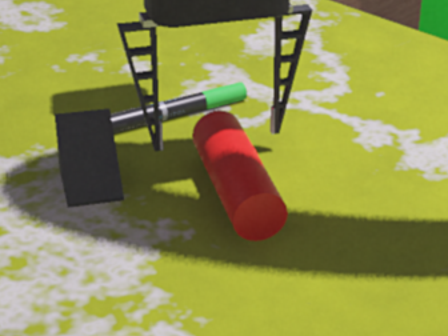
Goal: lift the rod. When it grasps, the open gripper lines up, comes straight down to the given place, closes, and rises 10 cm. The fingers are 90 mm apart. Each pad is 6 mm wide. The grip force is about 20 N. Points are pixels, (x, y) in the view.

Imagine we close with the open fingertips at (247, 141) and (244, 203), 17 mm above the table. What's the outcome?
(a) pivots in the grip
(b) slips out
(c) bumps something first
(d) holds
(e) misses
c
